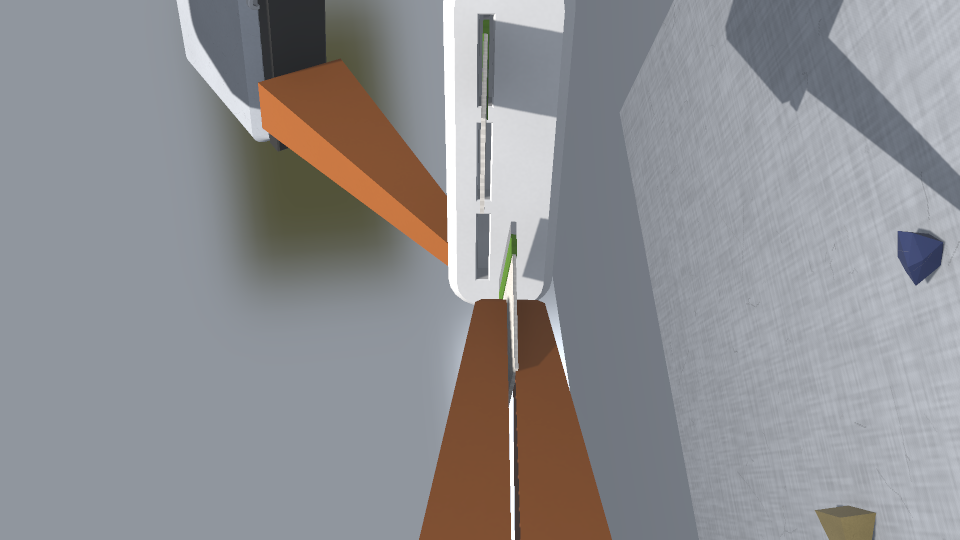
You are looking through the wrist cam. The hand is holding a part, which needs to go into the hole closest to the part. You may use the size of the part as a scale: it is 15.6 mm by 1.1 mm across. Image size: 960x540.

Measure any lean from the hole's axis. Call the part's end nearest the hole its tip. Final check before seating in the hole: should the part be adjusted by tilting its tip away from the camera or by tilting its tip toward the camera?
It should be adjusted by tilting its tip 2.0° away from the camera.
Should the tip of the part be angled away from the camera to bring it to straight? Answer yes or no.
yes
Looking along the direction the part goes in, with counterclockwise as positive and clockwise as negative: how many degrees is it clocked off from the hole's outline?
-7.2°
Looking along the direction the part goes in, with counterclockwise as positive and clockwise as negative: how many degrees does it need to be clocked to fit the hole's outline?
7.2°
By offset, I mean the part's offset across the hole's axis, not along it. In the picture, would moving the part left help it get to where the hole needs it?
Yes
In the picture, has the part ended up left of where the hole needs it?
No
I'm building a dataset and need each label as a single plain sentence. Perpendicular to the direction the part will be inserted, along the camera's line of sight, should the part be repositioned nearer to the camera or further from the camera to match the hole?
It should be repositioned further from the camera.
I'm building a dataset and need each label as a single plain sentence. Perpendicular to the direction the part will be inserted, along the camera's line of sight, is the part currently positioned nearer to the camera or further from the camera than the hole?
It is positioned nearer to the camera.
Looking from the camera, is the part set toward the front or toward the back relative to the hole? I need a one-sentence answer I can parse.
It is set toward the front.
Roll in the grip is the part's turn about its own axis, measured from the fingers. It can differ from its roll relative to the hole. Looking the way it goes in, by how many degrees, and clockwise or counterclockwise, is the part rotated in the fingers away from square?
It's rotated 7.2° clockwise away from square.
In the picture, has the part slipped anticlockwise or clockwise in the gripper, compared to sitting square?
clockwise
